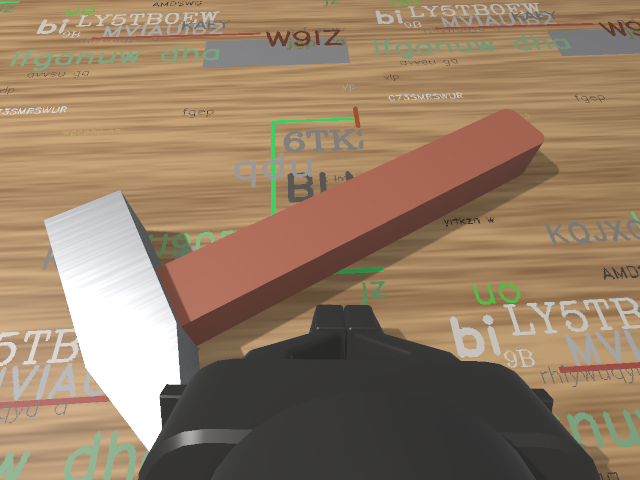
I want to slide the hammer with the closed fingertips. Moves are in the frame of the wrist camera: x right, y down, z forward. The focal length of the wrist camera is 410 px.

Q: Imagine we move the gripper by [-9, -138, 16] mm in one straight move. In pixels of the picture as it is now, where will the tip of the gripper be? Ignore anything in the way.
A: [319, 10]

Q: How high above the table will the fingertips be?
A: 73 mm

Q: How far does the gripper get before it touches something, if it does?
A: About 31 mm
